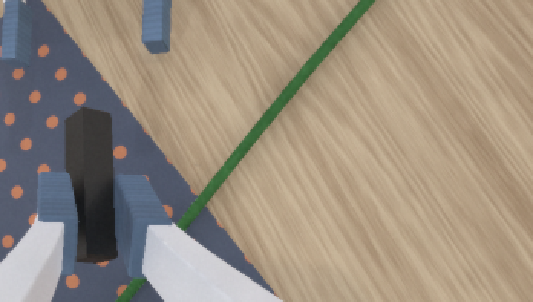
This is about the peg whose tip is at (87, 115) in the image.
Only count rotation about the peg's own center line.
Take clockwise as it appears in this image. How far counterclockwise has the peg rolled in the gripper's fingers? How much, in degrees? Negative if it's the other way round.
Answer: -26.1
